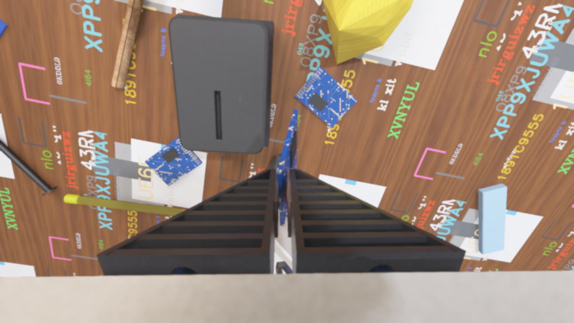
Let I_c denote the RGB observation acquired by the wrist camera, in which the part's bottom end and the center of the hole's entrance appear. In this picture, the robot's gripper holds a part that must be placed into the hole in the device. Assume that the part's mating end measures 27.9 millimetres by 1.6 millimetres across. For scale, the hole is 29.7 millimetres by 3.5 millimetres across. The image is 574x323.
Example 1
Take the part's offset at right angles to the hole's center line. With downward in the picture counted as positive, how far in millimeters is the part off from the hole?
-1.8 mm
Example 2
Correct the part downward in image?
Yes
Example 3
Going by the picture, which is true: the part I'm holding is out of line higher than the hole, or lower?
higher
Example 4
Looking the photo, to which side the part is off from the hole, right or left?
Right
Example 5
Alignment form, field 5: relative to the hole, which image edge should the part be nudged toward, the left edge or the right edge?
Left edge
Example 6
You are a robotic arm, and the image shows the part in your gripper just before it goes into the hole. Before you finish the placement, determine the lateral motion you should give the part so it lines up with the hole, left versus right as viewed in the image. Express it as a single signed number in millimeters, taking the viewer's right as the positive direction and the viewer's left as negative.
-44.6 mm
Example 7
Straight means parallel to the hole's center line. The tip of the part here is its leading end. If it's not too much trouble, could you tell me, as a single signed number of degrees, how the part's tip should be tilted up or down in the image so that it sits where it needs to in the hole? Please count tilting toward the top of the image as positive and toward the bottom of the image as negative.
-18°
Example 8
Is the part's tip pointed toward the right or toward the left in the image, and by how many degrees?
Toward the right, 10°
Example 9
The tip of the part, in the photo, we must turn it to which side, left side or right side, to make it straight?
left
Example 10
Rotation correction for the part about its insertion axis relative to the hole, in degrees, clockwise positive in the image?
+4
